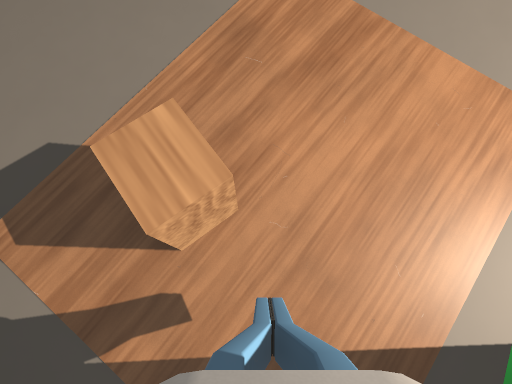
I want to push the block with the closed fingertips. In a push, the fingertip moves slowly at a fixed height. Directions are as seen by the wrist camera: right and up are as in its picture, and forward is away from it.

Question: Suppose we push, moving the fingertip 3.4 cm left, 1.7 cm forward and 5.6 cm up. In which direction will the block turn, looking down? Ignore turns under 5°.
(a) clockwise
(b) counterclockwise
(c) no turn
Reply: b

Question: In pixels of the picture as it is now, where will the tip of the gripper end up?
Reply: [206, 199]

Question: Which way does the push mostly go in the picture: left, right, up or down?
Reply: up

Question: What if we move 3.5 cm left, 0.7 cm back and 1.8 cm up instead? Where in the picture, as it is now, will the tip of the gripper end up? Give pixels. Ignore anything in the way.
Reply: [194, 280]

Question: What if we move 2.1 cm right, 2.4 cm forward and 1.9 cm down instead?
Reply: [303, 328]

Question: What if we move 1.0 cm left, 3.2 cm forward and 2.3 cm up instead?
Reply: [250, 252]

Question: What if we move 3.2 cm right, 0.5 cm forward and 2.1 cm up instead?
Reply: [331, 267]

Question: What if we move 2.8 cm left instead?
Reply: [212, 313]

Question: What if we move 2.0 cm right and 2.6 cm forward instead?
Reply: [301, 294]
